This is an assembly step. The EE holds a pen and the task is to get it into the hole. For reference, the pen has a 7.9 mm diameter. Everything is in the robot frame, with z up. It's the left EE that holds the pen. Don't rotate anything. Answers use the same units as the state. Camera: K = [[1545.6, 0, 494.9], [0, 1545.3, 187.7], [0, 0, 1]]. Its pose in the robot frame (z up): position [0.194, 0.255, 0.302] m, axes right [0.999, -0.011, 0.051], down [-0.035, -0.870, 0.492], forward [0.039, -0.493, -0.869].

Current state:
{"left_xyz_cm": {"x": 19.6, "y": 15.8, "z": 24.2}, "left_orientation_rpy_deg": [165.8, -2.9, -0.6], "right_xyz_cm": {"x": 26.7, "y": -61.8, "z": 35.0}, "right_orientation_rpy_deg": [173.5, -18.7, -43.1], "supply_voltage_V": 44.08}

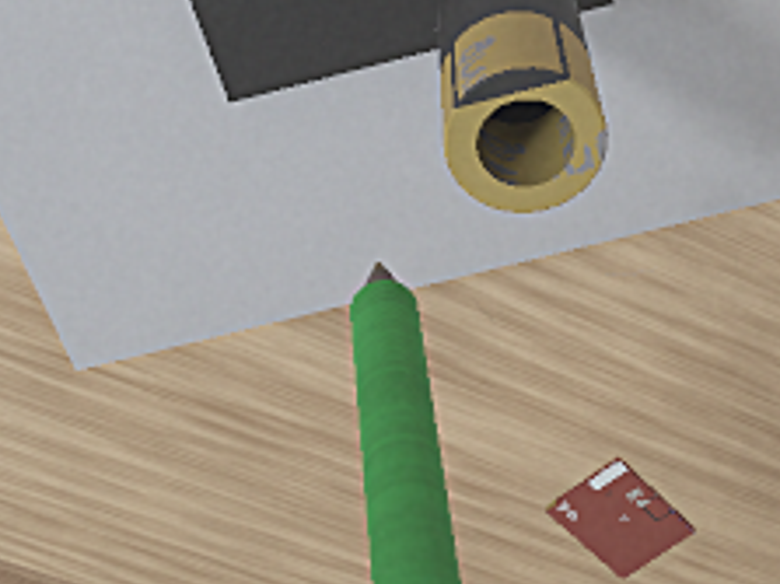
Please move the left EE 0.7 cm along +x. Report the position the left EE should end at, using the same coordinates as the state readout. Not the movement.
{"x": 20.3, "y": 15.8, "z": 24.2}
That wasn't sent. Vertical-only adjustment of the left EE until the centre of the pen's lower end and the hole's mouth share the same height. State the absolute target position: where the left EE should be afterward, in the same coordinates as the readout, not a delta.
{"x": 19.6, "y": 15.8, "z": 23.9}
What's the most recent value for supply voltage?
44.08 V
